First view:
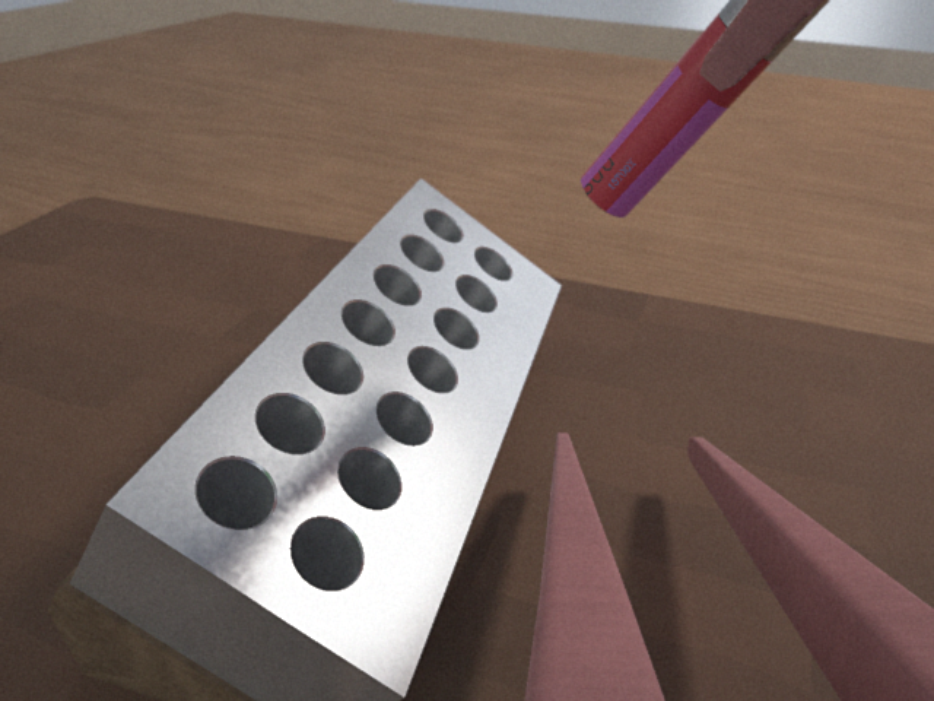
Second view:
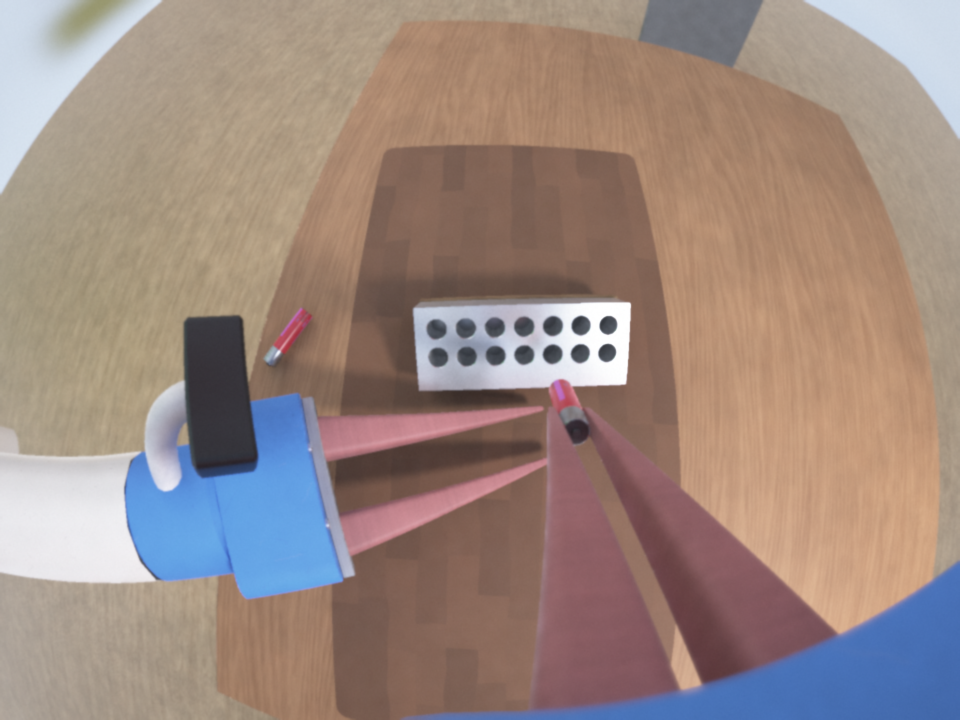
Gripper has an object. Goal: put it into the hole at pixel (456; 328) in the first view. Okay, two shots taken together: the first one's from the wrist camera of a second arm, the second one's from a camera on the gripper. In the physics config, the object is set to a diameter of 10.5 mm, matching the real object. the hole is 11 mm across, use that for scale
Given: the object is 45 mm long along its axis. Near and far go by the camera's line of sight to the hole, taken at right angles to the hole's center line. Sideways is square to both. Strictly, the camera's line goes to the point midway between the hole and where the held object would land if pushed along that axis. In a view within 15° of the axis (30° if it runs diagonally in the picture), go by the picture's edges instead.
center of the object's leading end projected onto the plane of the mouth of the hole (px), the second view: (545, 362)
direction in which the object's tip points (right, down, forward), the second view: [0.06, -0.27, 0.96]
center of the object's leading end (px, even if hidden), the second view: (560, 389)
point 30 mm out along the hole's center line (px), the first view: (538, 230)
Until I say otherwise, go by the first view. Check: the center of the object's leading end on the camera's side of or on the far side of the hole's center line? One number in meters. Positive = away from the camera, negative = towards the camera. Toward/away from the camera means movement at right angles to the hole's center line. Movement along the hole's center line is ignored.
-0.0031
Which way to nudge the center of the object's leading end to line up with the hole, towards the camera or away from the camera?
away
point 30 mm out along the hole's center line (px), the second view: (562, 370)
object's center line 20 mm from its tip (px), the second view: (566, 406)
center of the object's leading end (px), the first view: (603, 196)
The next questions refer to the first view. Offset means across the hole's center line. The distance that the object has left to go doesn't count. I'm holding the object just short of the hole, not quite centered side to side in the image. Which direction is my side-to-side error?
Rightward.
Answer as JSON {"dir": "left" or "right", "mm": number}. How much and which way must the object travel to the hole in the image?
{"dir": "left", "mm": 4.9}
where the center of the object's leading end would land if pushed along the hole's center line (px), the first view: (468, 349)
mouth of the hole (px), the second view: (552, 354)
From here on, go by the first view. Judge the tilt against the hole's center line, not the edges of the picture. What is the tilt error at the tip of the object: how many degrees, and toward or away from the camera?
3° away from the camera
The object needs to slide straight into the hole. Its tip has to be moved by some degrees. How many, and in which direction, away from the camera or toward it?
3 degrees, toward the camera.
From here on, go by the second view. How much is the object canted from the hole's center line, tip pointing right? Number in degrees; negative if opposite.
3
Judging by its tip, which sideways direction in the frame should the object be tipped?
Left
